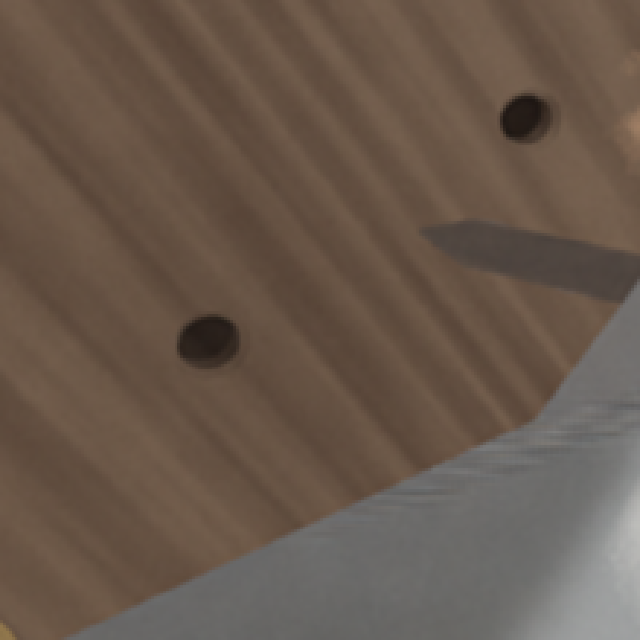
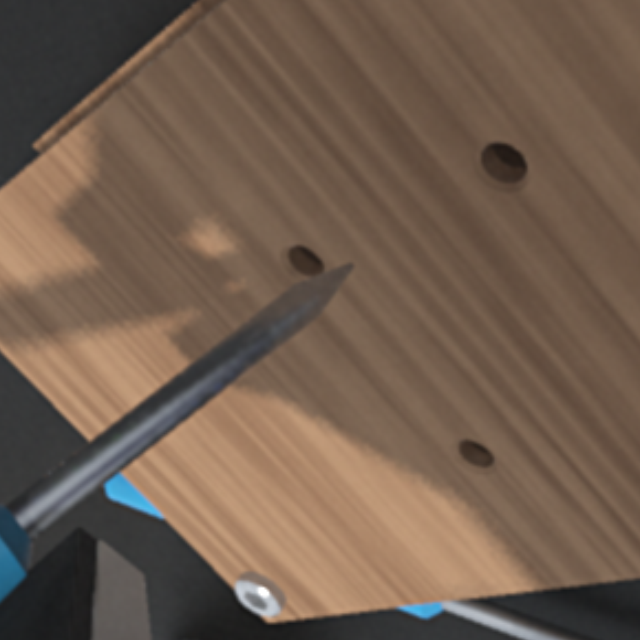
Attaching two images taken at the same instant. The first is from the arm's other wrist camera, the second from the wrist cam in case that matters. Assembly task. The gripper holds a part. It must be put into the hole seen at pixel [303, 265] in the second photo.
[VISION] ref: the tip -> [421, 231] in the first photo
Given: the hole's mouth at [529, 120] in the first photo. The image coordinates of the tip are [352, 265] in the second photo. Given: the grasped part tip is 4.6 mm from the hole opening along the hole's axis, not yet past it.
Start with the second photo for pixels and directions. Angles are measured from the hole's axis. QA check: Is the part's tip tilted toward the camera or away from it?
The tip is tilted 16° toward the camera.
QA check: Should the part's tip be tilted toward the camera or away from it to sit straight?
The tip should be tilted 16° away from the camera.
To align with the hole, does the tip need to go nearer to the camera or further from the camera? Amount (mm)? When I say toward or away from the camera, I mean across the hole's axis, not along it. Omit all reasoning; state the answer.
Further, 9.7 mm
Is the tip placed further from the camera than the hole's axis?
No
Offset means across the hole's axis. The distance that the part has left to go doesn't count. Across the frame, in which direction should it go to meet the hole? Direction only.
left
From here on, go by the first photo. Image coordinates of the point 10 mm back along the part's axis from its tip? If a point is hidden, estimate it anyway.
[533, 257]
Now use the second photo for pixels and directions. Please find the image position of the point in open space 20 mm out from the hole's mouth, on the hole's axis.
[176, 426]
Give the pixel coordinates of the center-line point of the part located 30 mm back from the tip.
[44, 503]
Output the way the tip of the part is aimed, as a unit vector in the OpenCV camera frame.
[0.77, -0.60, 0.21]
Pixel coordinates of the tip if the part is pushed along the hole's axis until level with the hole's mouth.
[380, 227]
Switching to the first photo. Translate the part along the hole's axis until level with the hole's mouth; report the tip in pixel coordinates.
[397, 212]
